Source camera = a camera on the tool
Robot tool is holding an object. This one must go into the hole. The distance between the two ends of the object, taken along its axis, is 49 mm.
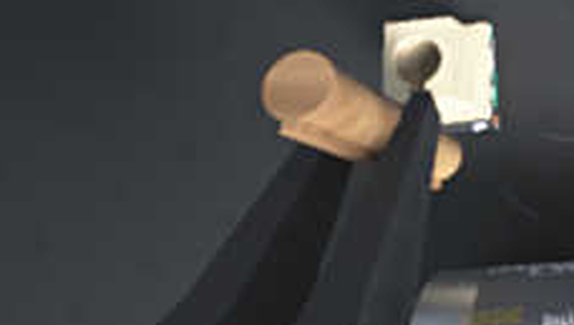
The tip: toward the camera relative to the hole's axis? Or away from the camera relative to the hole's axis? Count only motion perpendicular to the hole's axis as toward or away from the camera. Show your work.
Tip at (438, 156), hole at (417, 60)
Gap along the axis ≈ 1.7 mm
Pushed straight in, it lands at (441, 156)
Its miss has a component of 58.8 px toward the camera
Scale that way ≈ 5.74 px/mm
Offset = 58.8 / 5.74 = 10.2 mm
Answer: Toward

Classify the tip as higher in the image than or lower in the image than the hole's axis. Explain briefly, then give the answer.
Tip at (438, 156), hole at (417, 60)
Gap along the axis ≈ 1.7 mm
Pushed straight in, it lands at (441, 156)
Its miss has a component of 85.2 px down in the image
Scale that way ≈ 6.24 px/mm
Offset = 85.2 / 6.24 = 13.7 mm
Answer: Lower

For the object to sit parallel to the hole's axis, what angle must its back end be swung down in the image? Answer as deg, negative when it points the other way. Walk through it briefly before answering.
Tip at (438, 156)
30 mm back along its center line: (366, 119)
If it were straight, that would be at (356, 144)
The difference has a component of 26.5 px up in the image
At about 8.4 px/mm, that's 26.5 / 8.4 = 3.2 mm
Its back end leans asin(3.2 / 30) = 6° that way, so its tip points down in the image
Answer: 6
